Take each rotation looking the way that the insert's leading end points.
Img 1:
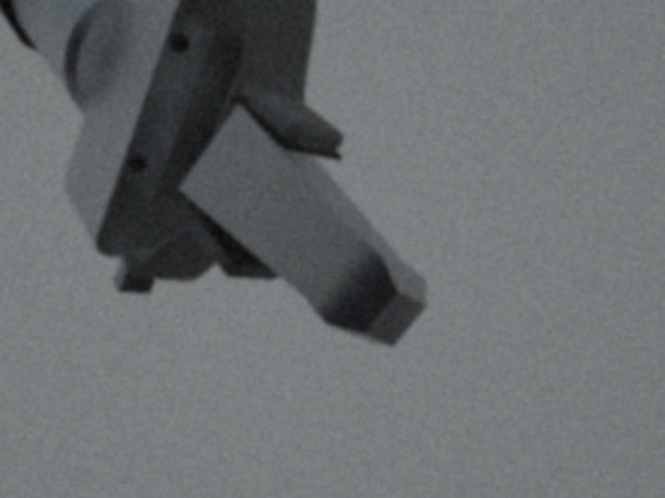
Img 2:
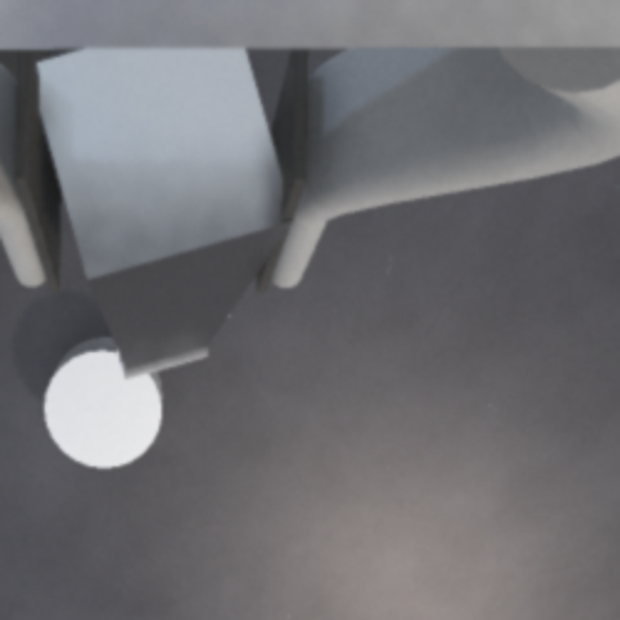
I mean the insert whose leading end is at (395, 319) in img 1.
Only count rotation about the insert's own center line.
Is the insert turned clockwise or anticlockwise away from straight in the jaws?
Anticlockwise
